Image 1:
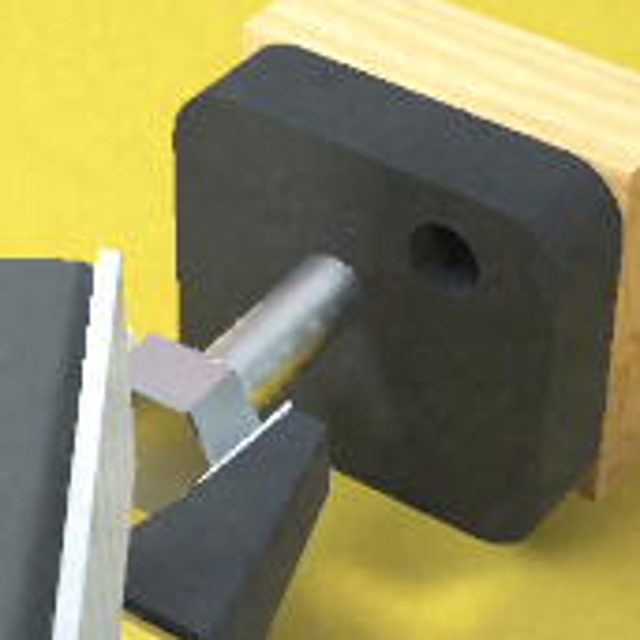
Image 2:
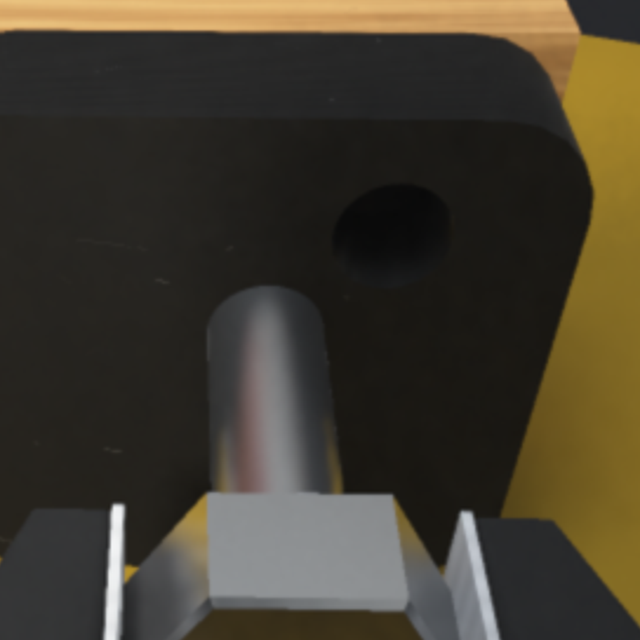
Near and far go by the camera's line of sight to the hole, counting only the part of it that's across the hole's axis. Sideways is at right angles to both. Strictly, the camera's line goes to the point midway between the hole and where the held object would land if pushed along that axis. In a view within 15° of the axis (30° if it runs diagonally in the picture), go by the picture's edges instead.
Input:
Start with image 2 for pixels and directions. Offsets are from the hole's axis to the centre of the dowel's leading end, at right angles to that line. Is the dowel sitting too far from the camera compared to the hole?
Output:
Yes

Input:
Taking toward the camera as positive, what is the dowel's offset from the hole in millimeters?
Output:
-1.9 mm

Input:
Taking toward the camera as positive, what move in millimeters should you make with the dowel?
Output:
1.9 mm

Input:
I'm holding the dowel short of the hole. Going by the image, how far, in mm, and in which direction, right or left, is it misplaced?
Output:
12.2 mm, left

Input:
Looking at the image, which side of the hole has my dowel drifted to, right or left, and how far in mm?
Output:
Left, 12.2 mm

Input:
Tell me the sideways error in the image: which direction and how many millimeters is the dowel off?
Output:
Left, 12.2 mm

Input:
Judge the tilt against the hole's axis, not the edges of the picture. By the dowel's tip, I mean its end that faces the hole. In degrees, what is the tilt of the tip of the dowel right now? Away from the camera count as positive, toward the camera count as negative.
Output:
-2°
